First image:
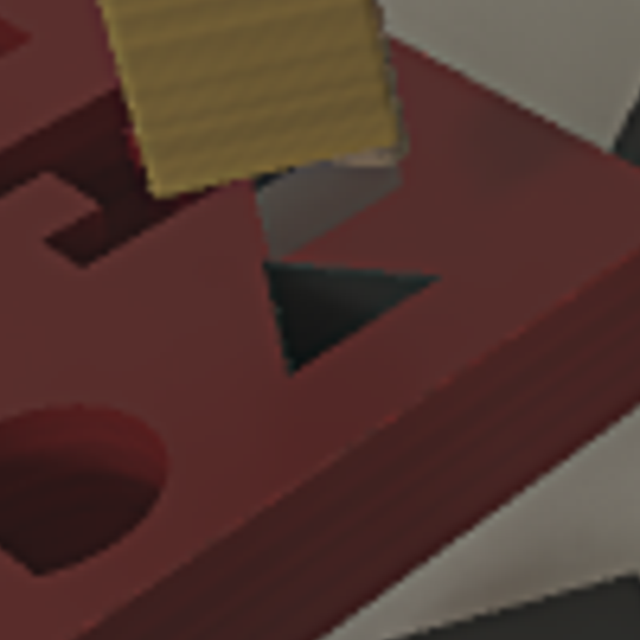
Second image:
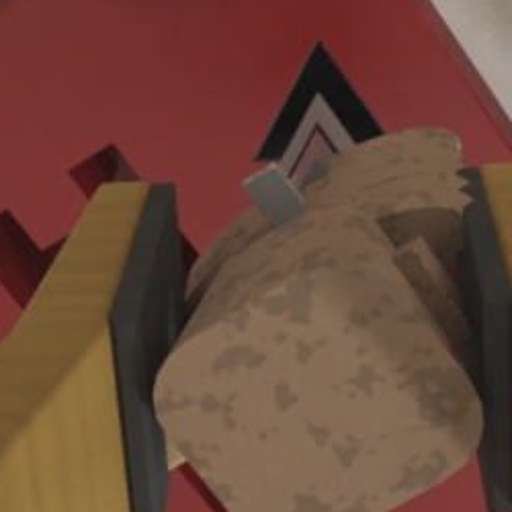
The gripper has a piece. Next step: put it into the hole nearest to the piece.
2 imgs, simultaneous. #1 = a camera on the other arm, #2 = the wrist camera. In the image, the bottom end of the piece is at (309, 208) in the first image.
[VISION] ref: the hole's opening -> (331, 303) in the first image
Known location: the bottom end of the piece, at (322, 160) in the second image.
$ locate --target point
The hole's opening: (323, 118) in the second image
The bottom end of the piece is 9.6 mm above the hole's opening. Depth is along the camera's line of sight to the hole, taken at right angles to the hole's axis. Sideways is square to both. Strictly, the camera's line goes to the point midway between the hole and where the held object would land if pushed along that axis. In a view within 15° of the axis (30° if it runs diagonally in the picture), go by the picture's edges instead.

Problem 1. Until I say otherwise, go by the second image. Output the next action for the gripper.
It's lined up and straight, so slide it straight in.
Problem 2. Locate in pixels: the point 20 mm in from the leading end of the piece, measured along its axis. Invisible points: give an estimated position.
(321, 276)
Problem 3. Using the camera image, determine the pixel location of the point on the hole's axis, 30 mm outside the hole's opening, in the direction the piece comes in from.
(322, 280)
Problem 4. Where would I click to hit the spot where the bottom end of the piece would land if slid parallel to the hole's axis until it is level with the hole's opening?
(322, 118)
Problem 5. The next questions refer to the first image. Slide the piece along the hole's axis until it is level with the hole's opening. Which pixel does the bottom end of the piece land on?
(331, 302)
